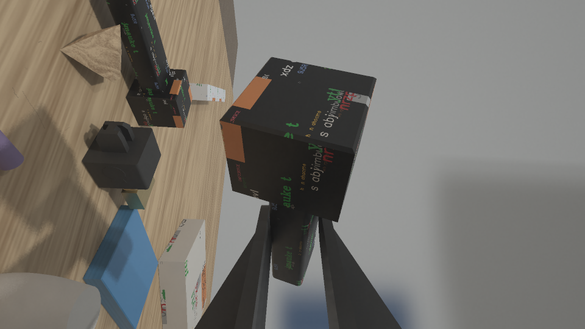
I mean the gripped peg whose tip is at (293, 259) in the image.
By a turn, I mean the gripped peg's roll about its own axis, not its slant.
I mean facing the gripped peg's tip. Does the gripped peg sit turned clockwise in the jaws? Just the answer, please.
no
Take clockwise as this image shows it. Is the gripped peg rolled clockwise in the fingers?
yes
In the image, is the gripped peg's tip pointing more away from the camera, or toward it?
away
